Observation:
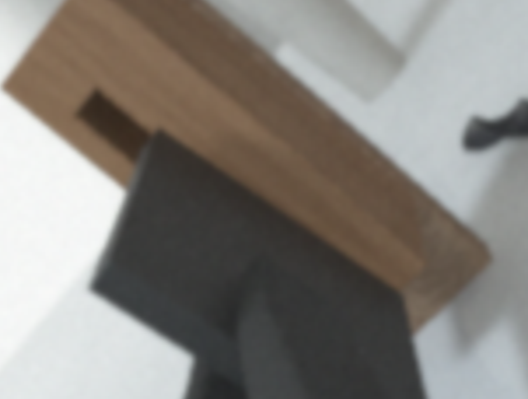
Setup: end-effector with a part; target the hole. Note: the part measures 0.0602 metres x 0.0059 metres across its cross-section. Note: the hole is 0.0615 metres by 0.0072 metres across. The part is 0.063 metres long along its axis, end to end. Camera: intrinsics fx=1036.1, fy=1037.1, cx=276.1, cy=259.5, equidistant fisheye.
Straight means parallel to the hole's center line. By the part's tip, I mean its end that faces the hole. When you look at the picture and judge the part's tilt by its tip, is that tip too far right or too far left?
The tip is too far left.
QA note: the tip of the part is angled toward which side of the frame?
Left
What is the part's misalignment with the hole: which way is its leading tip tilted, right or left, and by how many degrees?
Left, 4 degrees
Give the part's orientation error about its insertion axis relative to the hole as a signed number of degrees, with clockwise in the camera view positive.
-5°
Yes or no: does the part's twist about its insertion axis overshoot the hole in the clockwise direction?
No
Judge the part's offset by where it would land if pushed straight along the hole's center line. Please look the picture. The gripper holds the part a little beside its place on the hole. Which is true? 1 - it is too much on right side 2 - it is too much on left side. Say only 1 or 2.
1
